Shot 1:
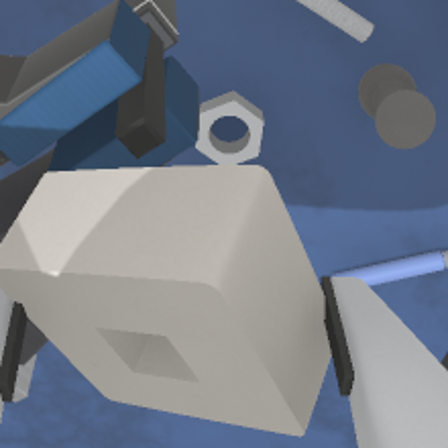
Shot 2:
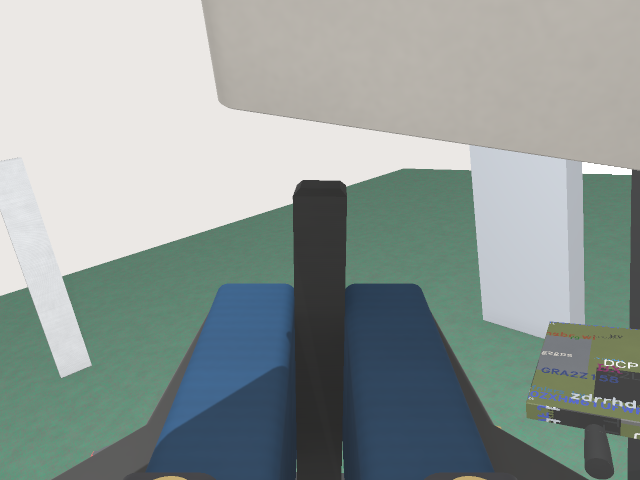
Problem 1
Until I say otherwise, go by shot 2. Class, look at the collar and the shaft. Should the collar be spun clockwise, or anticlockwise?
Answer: anticlockwise

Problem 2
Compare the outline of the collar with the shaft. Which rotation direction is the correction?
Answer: Counterclockwise

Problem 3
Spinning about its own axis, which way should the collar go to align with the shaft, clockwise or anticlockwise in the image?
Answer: It should go anticlockwise.

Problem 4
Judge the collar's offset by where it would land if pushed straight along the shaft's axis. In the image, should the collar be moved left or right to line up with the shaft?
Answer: Left

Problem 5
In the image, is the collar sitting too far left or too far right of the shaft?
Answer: Right

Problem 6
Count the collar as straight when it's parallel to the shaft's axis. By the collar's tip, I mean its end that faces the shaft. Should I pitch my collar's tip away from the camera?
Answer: No.

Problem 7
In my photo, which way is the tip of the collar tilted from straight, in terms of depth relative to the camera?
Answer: Away from the camera

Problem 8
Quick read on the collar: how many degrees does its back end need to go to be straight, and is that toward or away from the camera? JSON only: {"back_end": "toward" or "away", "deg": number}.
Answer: {"back_end": "away", "deg": 29}

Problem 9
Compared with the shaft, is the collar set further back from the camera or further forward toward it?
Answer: Further back

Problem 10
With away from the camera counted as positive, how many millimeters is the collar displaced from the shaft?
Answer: 1.8 mm

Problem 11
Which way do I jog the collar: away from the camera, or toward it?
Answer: toward

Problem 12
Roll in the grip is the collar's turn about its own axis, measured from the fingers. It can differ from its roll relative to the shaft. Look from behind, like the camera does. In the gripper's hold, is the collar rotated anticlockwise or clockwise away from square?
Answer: It's rotated anticlockwise by 26 degrees.
